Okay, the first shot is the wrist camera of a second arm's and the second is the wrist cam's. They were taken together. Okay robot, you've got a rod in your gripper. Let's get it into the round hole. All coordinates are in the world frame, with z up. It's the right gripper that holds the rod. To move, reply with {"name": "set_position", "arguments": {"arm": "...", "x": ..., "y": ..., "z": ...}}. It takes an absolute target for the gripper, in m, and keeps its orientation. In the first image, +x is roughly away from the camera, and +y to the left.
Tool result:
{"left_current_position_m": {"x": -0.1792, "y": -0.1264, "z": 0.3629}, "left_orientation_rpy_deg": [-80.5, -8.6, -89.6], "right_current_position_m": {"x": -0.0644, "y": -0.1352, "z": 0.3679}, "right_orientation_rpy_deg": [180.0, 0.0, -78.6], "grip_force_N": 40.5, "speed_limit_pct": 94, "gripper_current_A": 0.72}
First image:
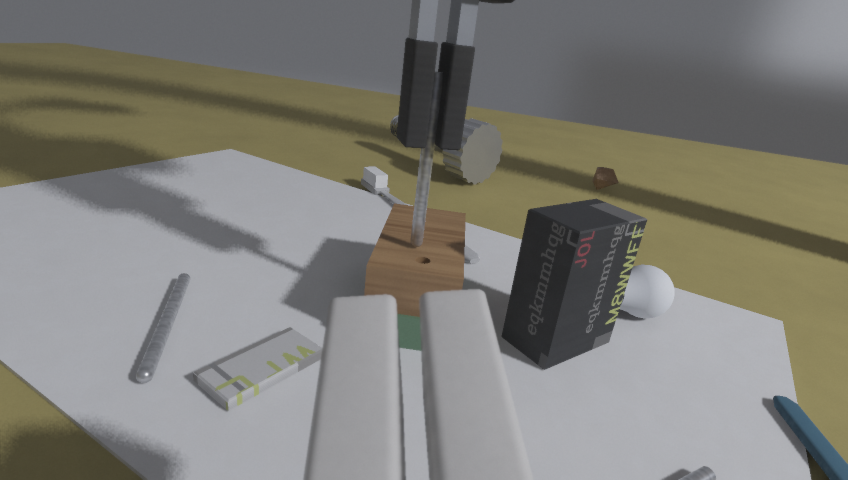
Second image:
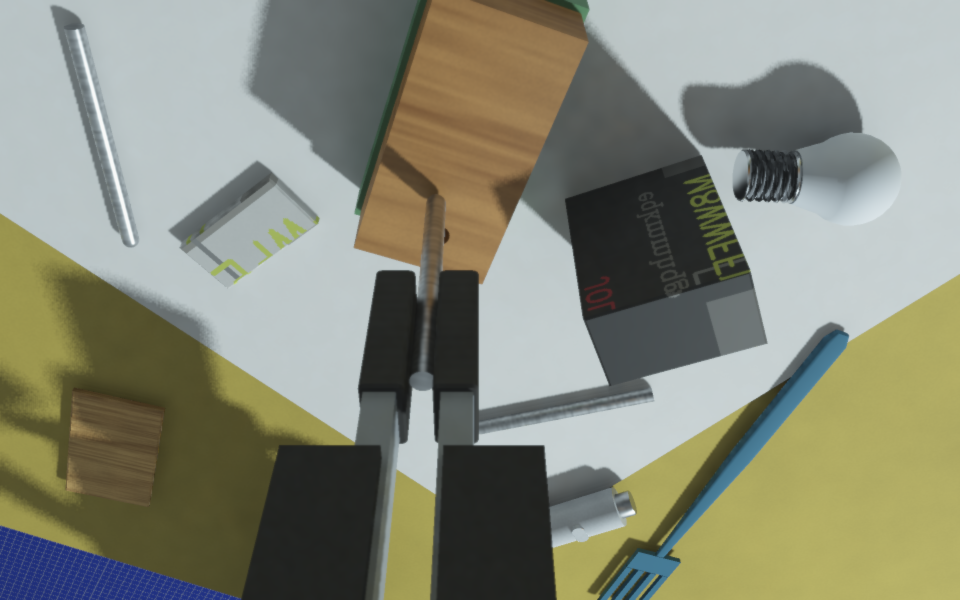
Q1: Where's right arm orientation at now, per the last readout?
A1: [180.0, 0.0, -78.6]
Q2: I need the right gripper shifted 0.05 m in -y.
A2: {"name": "set_position", "arguments": {"arm": "right", "x": -0.0644, "y": -0.1852, "z": 0.3679}}
